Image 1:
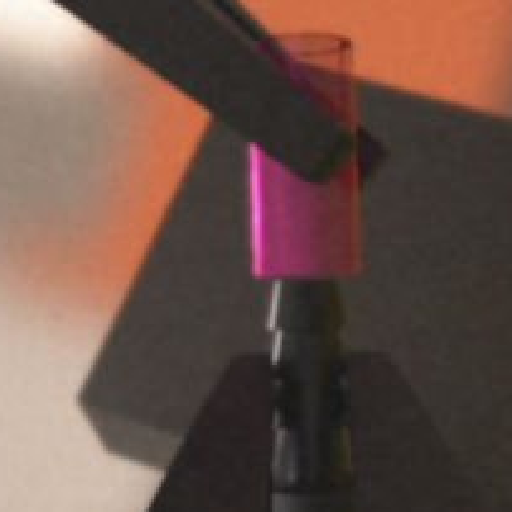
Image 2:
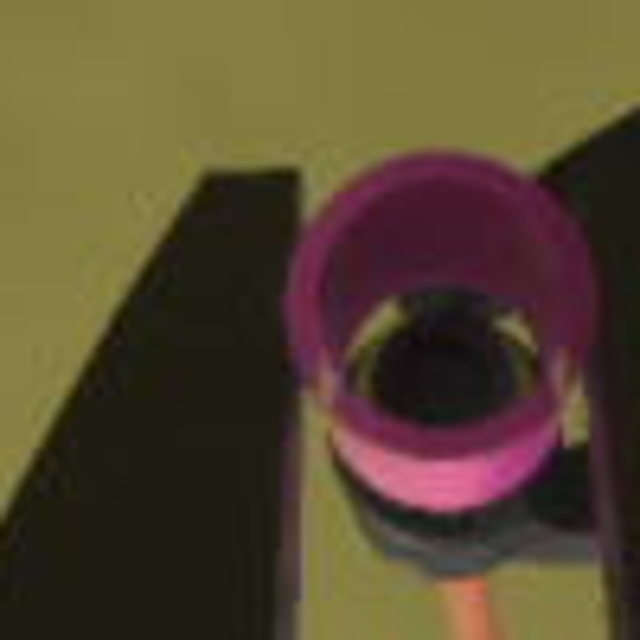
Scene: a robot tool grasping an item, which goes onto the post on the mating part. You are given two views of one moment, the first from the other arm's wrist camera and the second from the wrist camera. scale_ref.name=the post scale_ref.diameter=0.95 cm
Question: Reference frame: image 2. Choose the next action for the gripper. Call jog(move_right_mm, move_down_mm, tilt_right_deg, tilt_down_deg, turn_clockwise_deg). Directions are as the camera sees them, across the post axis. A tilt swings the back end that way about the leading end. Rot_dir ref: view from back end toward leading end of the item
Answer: jog(0.0, 0.0, 0, 0, 0)
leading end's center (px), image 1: [307, 274]
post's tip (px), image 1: [307, 280]
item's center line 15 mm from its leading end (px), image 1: [303, 147]
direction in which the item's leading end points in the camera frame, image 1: [0.03, 1.00, -0.01]
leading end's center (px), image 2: [443, 382]
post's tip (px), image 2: [443, 384]
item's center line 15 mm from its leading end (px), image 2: [442, 343]
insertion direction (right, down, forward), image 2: [0.03, 0.29, 0.96]
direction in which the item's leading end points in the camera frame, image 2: [0.03, 0.29, 0.96]
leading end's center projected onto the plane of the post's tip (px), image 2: [443, 384]
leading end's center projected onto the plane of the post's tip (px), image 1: [307, 280]
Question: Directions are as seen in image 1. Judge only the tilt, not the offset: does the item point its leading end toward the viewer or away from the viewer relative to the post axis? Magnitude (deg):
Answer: 0 degrees
